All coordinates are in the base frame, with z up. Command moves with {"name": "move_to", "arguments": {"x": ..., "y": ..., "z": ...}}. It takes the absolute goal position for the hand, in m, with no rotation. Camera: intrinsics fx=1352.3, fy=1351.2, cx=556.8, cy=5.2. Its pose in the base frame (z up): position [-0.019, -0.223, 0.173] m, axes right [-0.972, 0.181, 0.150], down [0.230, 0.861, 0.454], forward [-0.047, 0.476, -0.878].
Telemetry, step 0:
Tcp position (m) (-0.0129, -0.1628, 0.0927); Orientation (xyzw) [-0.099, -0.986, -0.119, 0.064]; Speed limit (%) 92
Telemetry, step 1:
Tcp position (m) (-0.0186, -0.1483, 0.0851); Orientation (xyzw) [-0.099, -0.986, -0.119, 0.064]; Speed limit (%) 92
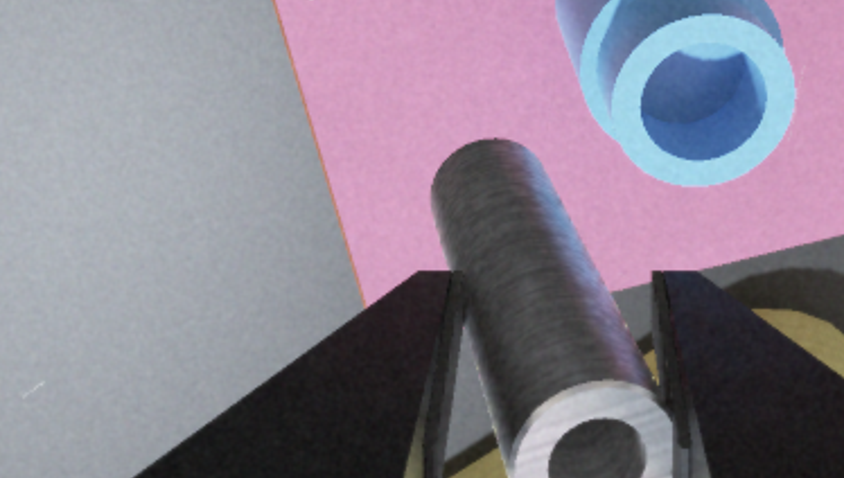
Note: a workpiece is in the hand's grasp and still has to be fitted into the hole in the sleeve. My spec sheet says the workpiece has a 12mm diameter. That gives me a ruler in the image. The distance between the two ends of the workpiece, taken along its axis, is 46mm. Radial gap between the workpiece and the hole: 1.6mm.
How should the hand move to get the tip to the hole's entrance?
{"name": "move_to", "arguments": {"x": -0.0446, "y": -0.1387, "z": 0.0637}}
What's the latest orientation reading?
[-0.099, -0.986, -0.119, 0.064]
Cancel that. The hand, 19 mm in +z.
{"name": "move_to", "arguments": {"x": -0.0186, "y": -0.1483, "z": 0.1041}}
